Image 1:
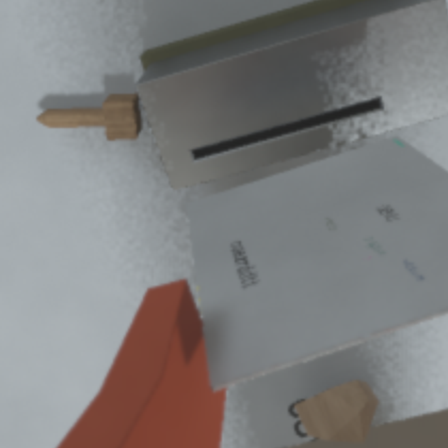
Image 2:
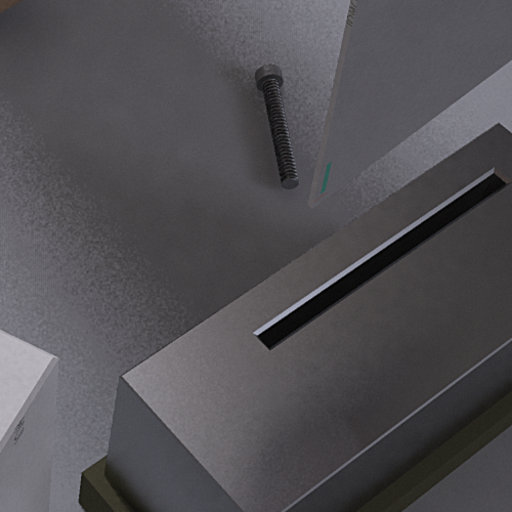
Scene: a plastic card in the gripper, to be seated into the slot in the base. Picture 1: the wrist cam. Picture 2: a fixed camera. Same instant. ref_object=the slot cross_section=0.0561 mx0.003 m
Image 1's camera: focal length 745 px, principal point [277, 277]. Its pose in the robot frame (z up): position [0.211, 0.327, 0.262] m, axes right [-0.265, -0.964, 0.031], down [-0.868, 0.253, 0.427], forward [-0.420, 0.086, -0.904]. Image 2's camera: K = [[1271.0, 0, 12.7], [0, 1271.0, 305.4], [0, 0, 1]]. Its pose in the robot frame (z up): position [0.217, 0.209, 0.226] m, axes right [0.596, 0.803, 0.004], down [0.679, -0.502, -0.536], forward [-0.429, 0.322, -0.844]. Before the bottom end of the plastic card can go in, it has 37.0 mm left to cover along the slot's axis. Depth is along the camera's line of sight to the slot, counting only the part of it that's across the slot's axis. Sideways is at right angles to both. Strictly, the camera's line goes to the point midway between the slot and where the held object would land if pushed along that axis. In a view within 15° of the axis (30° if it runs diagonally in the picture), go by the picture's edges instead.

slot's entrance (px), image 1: [285, 130]
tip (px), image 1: [292, 170]
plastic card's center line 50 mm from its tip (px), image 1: [338, 240]
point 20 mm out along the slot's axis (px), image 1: [288, 148]
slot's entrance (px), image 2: [387, 254]
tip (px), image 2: [449, 103]
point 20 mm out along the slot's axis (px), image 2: [420, 180]
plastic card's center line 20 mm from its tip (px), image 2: [482, 10]
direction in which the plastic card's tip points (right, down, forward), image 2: [0.09, 0.46, 0.88]
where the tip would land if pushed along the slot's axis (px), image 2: [384, 251]
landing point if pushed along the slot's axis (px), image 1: [286, 132]

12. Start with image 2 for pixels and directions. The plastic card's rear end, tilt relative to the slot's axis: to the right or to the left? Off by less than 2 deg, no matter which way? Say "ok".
left

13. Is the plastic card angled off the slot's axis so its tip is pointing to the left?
no

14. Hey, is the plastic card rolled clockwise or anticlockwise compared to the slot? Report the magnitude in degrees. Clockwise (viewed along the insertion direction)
0 deg

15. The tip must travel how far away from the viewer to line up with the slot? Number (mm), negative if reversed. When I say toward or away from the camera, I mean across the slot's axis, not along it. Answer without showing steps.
0

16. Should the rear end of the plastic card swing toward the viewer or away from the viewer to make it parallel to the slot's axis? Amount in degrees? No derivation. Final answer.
away, 7 deg

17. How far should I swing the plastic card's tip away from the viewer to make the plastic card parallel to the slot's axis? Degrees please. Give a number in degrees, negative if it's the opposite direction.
-7

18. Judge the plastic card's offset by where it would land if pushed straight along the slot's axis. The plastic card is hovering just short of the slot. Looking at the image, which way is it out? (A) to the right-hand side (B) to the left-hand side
B
